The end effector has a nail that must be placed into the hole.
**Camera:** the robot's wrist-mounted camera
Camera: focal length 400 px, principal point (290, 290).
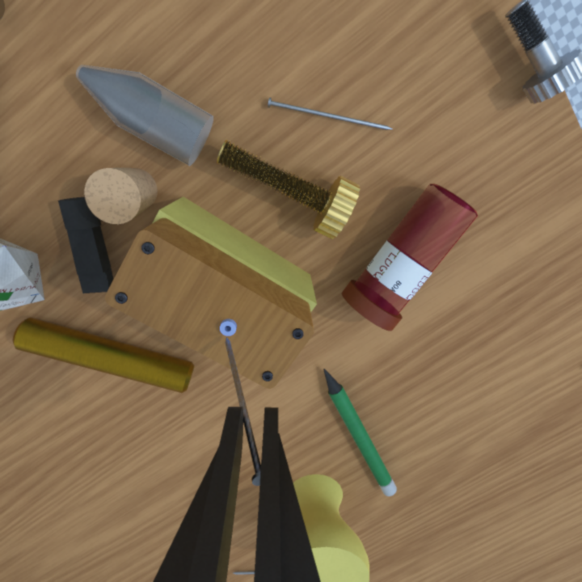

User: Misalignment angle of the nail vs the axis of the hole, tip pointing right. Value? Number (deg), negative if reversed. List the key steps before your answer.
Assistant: Tip at (226, 337)
50 mm back along its center line: (252, 446)
If it were straight, that would be at (203, 422)
The difference has a component of 55.2 px right
At about 3.6 px/mm, that's 55.2 / 3.6 = 15.3 mm
Its rear end leans asin(15.3 / 50) = 18° that way, so its tip points left
So: -18
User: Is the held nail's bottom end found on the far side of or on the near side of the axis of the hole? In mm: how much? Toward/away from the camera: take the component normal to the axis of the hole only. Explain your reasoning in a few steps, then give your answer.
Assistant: Tip at (226, 337), hole at (227, 328)
Gap along the axis ≈ 0.2 mm
Pushed straight in, it lands at (226, 337)
Its miss has a component of 8.6 px to the far side
Scale that way ≈ 2.33 px/mm
Offset = 8.6 / 2.33 = 3.7 mm
So: Far side, 3.7 mm
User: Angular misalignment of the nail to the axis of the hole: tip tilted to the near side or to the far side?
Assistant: Near side
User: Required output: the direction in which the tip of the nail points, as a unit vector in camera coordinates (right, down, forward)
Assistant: [-0.28, -0.53, 0.80]
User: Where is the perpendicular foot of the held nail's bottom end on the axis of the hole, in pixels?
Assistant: (227, 328)
